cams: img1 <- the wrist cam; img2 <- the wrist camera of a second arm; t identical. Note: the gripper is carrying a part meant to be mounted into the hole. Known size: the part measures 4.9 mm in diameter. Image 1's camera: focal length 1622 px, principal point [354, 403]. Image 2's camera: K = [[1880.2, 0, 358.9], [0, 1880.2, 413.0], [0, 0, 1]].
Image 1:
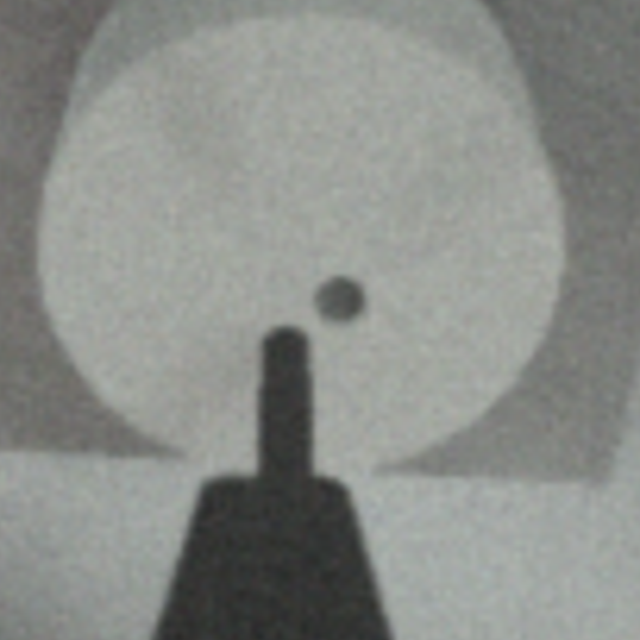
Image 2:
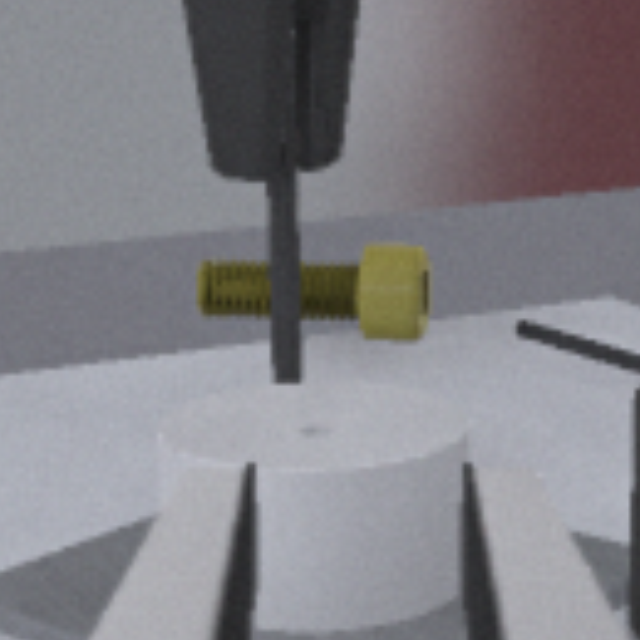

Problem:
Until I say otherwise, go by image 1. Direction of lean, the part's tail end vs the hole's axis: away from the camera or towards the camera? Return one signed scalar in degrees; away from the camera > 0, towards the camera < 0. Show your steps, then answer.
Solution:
If it were straight, the part would be seen about 31° from end-on
It's seen about 31° from end-on
Its tail end leans 31 - 31 = 0°
Final answer: 0

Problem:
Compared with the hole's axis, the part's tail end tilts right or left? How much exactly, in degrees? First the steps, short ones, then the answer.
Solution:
Tip at [285, 347]
10 mm back along its center line: [285, 406]
If it were straight, that would be at [285, 406]
The difference has a component of 0.0 px left
At about 11.18 px/mm, that's 0.0 / 11.18 = 0.0 mm
Its tail end leans asin(0.0 / 10) = 0° that way
Final answer: 0°

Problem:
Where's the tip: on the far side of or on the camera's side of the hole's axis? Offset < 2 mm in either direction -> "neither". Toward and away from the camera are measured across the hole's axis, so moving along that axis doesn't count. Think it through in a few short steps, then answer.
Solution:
Image 1: tip at [285, 347], hole at [339, 301]
Image 2: tip at [287, 381], hole at [317, 430]
Let g be the gap along the axis, d the offset away from image 1's camera, and s the offset to the right in image 1
s ≈ -5.4 mm
In image 1 it looks 4.0 mm out along the axis: 0.5 g + 0.87 d + 0.03 s = 4.0
In image 2 it looks 8.2 mm out along the axis: 0.96 g - 0.24 d - 0.17 s = 8.2
Solving: g = 7.7 mm, d = 0.4 mm
Final answer: neither
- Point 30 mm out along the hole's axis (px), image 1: [350, 481]
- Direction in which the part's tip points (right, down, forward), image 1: [-0.04, -0.55, 0.83]
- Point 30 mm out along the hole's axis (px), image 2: [313, 247]
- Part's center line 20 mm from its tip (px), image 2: [284, 259]
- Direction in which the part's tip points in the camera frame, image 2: [0.02, 0.96, 0.28]
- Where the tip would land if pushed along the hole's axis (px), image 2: [288, 426]
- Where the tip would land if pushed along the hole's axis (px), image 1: [285, 307]

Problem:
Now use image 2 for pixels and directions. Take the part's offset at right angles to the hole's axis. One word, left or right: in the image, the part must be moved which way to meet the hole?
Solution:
right

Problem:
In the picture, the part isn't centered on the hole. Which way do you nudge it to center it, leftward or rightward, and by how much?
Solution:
Rightward, 4.6 mm
